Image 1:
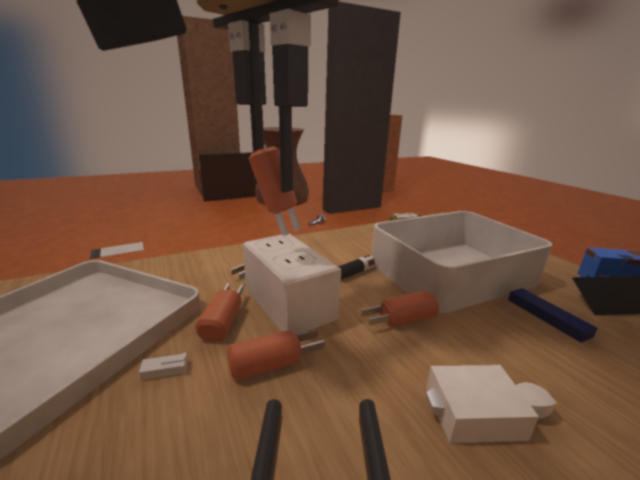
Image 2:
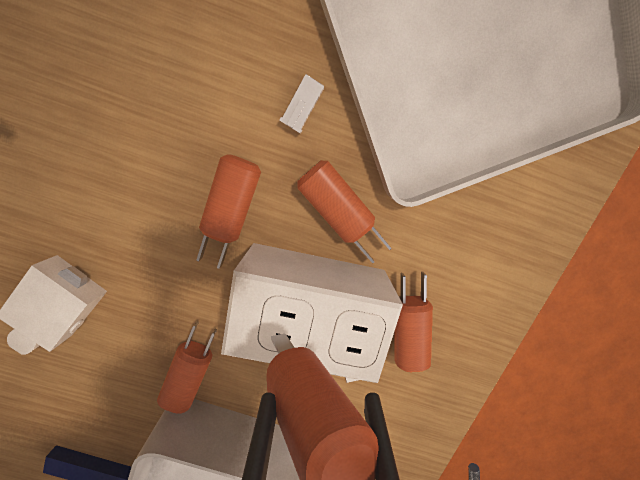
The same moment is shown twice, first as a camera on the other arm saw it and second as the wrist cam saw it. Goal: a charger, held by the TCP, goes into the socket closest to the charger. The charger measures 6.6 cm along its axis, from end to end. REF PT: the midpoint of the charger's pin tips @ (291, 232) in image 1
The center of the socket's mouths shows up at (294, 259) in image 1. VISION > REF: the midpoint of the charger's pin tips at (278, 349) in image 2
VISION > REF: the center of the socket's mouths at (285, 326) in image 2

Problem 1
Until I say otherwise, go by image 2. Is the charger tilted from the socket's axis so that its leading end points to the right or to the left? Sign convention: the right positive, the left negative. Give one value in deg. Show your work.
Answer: Leading end at (278, 349)
50 mm back along its center line: (323, 432)
If it were straight, that would be at (255, 459)
The difference has a component of 62.2 px to the right
At about 3.57 px/mm, that's 62.2 / 3.57 = 17.4 mm
Its tail end leans asin(17.4 / 50) = 20° that way, so its leading end points to the left
So: -20
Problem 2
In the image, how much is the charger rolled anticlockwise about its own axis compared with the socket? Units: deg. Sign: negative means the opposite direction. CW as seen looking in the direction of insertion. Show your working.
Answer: Across its leading end, its midline runs from (271, 351) to (285, 348)
Matched to the socket, that would run from (271, 349) to (285, 349)
So it's rolled about 12° anticlockwise
So: 12
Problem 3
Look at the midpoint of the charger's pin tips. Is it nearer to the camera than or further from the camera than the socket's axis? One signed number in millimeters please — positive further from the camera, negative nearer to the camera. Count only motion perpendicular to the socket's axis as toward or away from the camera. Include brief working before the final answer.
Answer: Image 2: leading end at (278, 349), socket at (285, 326)
Image 1: leading end at (291, 232), socket at (294, 259)
Let g be the gap along the axis, d the offset away from image 2's camera, and s the offset to the right in image 2
s ≈ -0.9 mm
In image 2 it looks 10.1 mm out along the axis: 0.52 g + 0.85 d = 10.1
In image 1 it looks 20.8 mm out along the axis: 0.9 g + 0.22 d + 0.39 s = 20.8
Solving: g = 24.2 mm, d = -2.9 mm
So: -2.9
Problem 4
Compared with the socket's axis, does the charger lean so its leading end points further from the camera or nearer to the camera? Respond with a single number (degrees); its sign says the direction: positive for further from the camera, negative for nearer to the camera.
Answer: 11
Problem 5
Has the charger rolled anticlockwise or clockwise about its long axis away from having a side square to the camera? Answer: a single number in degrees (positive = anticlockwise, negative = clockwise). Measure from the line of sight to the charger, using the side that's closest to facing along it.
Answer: -23
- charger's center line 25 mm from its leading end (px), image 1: (281, 202)
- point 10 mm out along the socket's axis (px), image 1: (294, 248)
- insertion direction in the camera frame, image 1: [-0.03, 0.92, 0.39]
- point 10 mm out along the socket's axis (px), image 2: (283, 337)
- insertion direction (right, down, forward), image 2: [0.00, -0.27, 0.96]
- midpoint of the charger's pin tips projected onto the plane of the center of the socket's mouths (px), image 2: (284, 320)
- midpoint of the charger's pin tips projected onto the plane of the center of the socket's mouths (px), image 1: (292, 260)
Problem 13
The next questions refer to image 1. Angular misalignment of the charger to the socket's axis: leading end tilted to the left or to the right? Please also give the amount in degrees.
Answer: 19° right
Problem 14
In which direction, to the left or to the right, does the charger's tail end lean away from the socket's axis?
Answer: left
